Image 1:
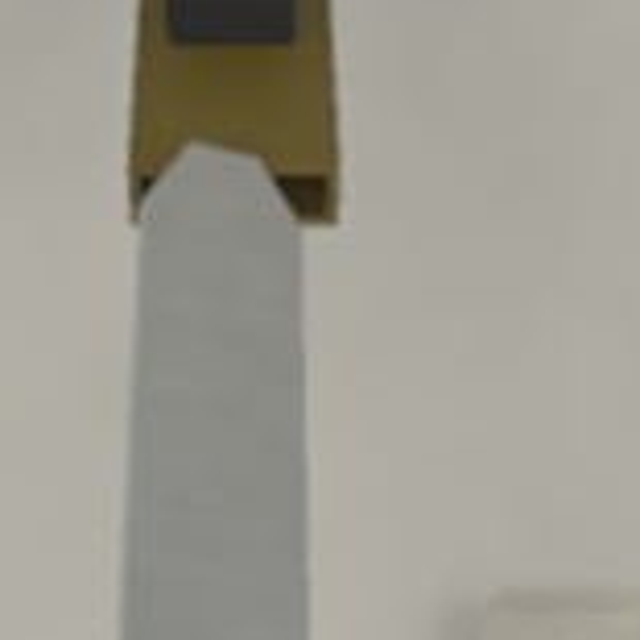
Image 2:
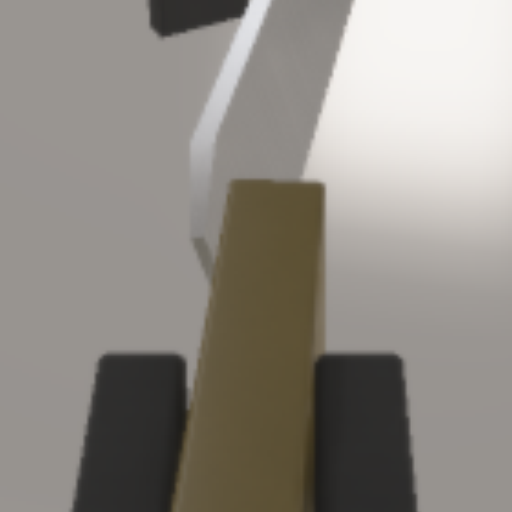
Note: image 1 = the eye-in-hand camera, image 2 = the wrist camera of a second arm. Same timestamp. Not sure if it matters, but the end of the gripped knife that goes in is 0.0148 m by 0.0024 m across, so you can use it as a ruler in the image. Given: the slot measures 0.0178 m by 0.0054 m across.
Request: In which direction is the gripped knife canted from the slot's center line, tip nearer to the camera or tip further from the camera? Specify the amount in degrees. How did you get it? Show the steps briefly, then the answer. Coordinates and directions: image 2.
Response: Tip at [210, 270]
30 mm back along its center line: [278, 79]
If it were straight, that would be at [245, 79]
The difference has a component of 5.8 px nearer to the camera
At about 8.7 px/mm, that's 5.8 / 8.7 = 0.7 mm
Its tail end leans asin(0.7 / 30) = 1° that way, so its tip points further from the camera
So: 1° further
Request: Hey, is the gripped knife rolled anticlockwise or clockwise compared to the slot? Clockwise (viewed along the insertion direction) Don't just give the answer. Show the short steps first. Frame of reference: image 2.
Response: Across its tip, its midline runs from [204, 271] to [217, 269]
Matched to the slot, that would run from [203, 269] to [217, 271]
So it's rolled about 19° clockwise
So: Clockwise
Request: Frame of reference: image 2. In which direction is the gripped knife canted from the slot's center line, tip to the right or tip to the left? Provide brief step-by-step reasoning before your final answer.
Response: Tip at [210, 270]
30 mm back along its center line: [278, 79]
If it were straight, that would be at [245, 79]
The difference has a component of 33.1 px to the right
At about 9.86 px/mm, that's 33.1 / 9.86 = 3.4 mm
Its tail end leans asin(3.4 / 30) = 7° that way, so its tip points to the left
So: Left
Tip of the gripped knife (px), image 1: [222, 154]
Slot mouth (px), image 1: [234, 196]
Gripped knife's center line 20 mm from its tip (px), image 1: [219, 327]
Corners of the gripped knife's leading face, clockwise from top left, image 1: [191, 142], [257, 158], [253, 166], [187, 150]
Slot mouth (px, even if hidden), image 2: [277, 286]
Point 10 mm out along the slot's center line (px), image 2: [286, 212]
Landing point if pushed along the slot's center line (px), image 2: [210, 272]
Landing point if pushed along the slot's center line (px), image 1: [222, 152]
